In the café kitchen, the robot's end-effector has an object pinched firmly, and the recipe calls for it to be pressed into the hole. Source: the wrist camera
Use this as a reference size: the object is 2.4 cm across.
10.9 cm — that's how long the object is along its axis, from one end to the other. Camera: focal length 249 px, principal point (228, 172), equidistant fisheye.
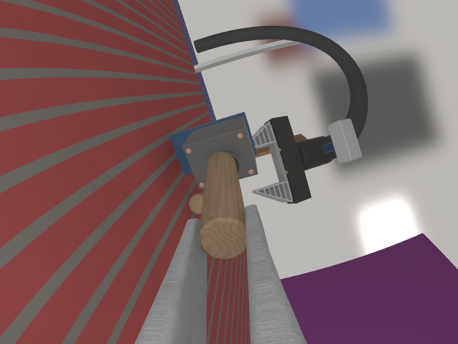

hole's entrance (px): (226, 167)
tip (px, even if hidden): (221, 164)
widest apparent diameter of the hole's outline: 27 px
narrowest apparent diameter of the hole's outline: 25 px
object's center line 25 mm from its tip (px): (221, 175)
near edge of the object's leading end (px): (223, 153)
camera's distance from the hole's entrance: 22.2 cm
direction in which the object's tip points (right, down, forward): [-0.04, -0.34, 0.94]
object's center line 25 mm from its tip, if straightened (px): (219, 177)
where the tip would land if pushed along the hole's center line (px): (222, 161)

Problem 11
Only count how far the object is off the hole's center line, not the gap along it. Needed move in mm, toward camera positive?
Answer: -4.8 mm

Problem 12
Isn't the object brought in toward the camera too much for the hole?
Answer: Yes

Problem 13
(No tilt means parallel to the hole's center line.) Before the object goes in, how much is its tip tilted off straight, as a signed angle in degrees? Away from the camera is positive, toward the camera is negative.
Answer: +4°

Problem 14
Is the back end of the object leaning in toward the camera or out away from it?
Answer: toward

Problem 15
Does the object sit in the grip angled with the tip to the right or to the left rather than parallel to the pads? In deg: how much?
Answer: 5 deg left

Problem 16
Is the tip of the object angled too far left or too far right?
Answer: Too far left
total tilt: 6 deg
